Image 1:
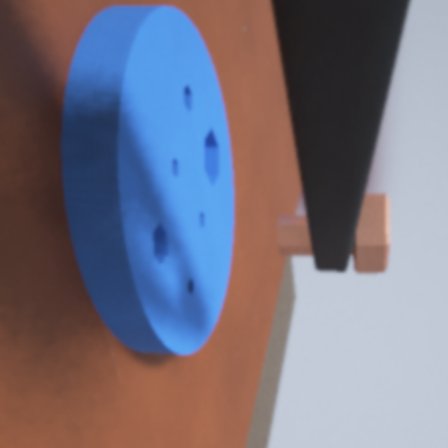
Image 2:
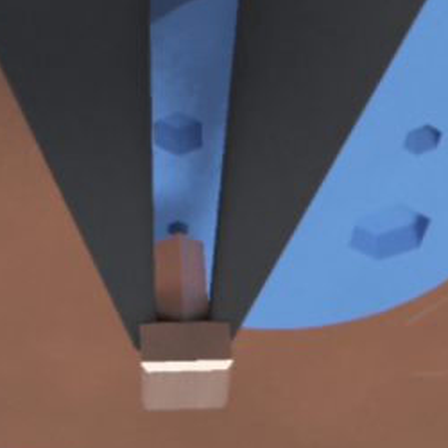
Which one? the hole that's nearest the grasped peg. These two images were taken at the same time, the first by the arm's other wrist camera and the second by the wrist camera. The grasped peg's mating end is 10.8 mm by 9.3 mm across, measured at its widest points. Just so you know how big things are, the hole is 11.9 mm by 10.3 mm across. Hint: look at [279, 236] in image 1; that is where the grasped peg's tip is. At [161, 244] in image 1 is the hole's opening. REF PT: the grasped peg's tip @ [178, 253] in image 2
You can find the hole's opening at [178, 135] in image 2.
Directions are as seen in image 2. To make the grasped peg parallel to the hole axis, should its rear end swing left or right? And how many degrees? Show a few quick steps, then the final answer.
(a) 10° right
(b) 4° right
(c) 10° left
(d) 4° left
Tip at [178, 253]
20 mm back along its center line: [183, 344]
If it were straight, that would be at [175, 344]
The difference has a component of 7.4 px right
At about 5.64 px/mm, that's 7.4 / 5.64 = 1.3 mm
Its rear end leans asin(1.3 / 20) = 4° that way, so its tip points left
Answer: d
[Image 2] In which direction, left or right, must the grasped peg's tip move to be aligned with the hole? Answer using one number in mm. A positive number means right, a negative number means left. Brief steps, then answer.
Tip at [178, 253], hole at [178, 135]
Gap along the axis ≈ 35.2 mm
Pushed straight in, it lands at [181, 111]
Its miss has a component of 2.6 px right
Scale that way ≈ 4.87 px/mm
Offset = 2.6 / 4.87 = 0.5 mm
Answer: -0.5
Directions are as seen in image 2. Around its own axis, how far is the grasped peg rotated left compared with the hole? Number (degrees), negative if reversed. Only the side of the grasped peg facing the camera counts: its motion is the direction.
-1
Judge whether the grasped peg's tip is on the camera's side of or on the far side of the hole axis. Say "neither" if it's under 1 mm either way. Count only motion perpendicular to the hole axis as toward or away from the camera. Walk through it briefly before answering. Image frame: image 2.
Image 2: tip at [178, 253], hole at [178, 135]
Image 1: tip at [279, 236], hole at [161, 244]
Let g be the gap along the axis, d the offset away from image 2's camera, and s the offset to the right in image 2
s ≈ 0.5 mm
In image 2 it looks 19.7 mm out along the axis: 0.69 g + 0.73 d = 19.7
In image 1 it looks 30.7 mm out along the axis: 0.93 g + 0.33 d + 0.18 s = 30.7
Solving: g = 35.1 mm, d = -6.2 mm
Answer: Camera's side
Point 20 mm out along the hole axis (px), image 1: [229, 247]
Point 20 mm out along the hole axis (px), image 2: [176, 211]
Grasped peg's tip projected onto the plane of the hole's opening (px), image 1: [153, 230]
